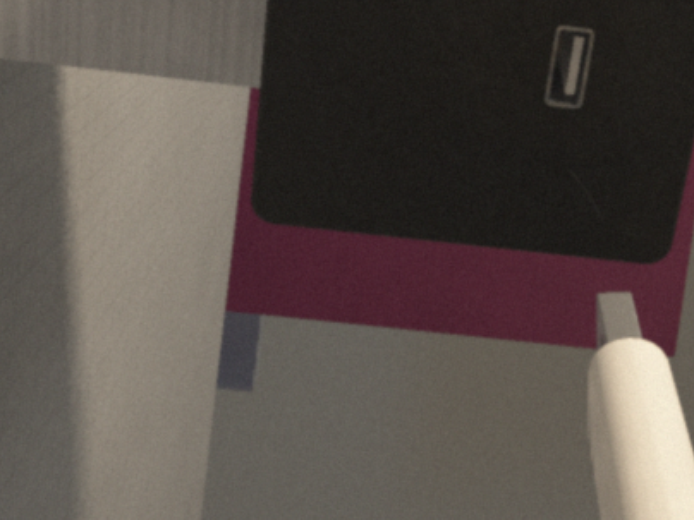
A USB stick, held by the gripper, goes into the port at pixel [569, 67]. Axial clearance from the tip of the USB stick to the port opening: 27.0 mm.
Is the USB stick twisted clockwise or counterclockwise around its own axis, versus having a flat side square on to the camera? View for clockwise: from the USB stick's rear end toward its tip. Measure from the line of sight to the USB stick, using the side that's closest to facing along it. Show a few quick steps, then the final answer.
Across its tip, its midline runs from [596, 331] to [630, 329]
Square to the camera, that would run from [596, 333] to [630, 327]
So it's rolled about 10° clockwise
=> clockwise
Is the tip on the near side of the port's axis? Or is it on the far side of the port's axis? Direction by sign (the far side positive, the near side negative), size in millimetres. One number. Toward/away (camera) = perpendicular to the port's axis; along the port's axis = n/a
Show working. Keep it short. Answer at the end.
Tip at [613, 330], port at [569, 67]
Gap along the axis ≈ 27.0 mm
Pushed straight in, it lands at [589, 212]
Its miss has a component of 145.8 px to the far side
Scale that way ≈ 5.72 px/mm
Offset = 145.8 / 5.72 = 25.5 mm
=> 25.5
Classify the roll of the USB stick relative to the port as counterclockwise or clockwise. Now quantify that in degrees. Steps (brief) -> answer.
Across its tip, its midline runs from [596, 331] to [630, 329]
Matched to the port, that would run from [596, 328] to [629, 332]
So it's rolled about 9° counterclockwise
=> 9 degrees counterclockwise
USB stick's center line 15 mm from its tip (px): [631, 418]
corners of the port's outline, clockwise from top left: [559, 28], [591, 32], [578, 105], [547, 102]
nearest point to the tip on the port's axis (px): [590, 160]
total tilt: 1 degree
